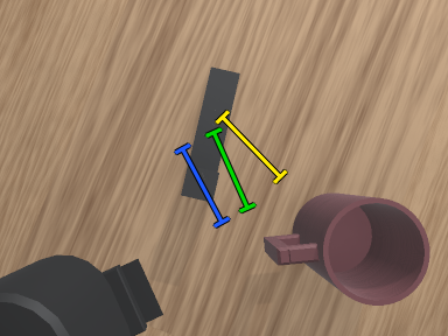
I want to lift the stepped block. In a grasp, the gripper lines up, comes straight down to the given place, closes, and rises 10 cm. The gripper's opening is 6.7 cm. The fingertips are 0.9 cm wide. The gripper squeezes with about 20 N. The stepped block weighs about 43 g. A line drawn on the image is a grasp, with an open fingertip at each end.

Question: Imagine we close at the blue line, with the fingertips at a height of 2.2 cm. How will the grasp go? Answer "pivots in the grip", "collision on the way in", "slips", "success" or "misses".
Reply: success
